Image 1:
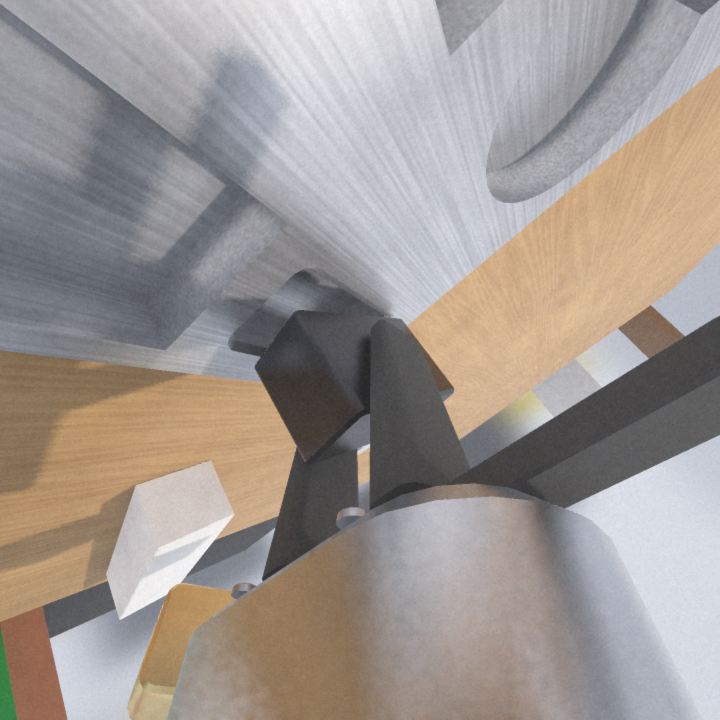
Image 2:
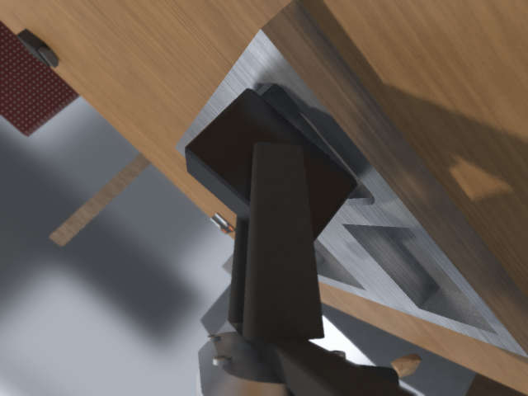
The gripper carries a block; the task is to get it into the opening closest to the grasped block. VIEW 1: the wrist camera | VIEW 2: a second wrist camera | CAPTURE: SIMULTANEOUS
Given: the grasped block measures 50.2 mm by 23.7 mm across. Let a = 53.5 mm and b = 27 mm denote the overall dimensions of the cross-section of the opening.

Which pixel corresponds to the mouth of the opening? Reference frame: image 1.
(323, 330)
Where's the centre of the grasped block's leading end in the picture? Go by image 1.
(335, 339)
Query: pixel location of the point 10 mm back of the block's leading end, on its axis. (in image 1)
(351, 364)
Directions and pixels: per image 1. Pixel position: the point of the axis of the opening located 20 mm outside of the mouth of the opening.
(358, 384)
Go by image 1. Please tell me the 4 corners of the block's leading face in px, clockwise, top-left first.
(295, 309), (399, 318), (361, 358), (254, 365)
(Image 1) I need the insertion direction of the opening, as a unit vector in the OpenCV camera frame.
[-0.52, -0.77, 0.36]
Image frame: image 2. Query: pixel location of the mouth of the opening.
(306, 152)
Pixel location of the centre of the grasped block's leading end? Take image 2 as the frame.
(294, 146)
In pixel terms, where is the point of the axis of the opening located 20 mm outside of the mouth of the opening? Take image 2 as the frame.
(273, 190)
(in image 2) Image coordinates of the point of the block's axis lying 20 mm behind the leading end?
(260, 184)
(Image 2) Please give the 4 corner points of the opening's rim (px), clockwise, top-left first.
(245, 108), (274, 83), (374, 201), (330, 202)
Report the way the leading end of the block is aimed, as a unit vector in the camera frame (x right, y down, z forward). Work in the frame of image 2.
[0.63, -0.72, 0.29]
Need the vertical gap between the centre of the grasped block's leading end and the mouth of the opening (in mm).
2
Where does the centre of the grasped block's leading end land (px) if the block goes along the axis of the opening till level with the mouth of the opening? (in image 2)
(298, 142)
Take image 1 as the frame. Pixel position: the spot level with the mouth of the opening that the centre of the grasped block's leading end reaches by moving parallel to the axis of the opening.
(332, 334)
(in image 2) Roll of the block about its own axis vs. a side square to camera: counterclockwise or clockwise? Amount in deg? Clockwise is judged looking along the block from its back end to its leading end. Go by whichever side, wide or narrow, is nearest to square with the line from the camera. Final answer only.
2° counterclockwise
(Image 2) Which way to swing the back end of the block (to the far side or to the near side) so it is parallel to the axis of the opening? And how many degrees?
0°
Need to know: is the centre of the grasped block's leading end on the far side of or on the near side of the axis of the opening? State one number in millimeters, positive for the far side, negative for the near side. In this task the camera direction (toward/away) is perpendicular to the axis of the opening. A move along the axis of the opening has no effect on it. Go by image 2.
-1
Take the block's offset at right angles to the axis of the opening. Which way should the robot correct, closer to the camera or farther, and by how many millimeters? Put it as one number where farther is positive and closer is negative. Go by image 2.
+1 mm
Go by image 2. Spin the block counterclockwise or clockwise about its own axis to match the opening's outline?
Clockwise
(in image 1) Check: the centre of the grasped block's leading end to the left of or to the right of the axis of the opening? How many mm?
1 mm right
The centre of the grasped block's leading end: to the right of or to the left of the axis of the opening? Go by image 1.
Right
